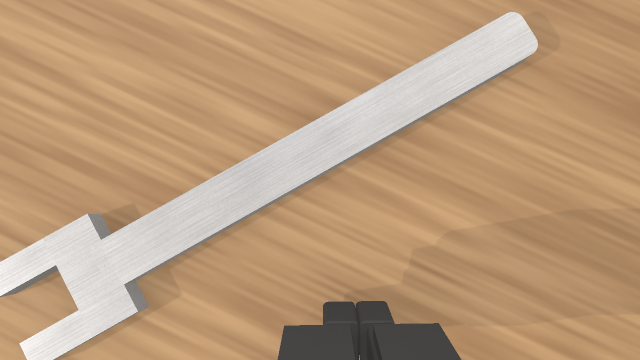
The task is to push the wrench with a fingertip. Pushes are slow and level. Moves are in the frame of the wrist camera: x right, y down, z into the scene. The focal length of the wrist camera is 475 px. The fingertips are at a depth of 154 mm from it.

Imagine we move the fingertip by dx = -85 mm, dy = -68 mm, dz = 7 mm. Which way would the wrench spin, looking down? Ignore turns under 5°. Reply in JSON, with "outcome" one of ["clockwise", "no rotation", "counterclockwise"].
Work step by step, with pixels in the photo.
The push goes from (355, 320) to (101, 112).
In the photo, it goes mostly left.
The center of mass is at (253, 185).
The push's line passes below the center of mass.
Pushing left, below the center of mass, turns it clockwise.
Answer: {"outcome": "clockwise"}

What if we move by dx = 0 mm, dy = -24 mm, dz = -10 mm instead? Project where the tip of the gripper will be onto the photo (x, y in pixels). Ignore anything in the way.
(357, 252)

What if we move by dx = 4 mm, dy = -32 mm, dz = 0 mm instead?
(367, 221)
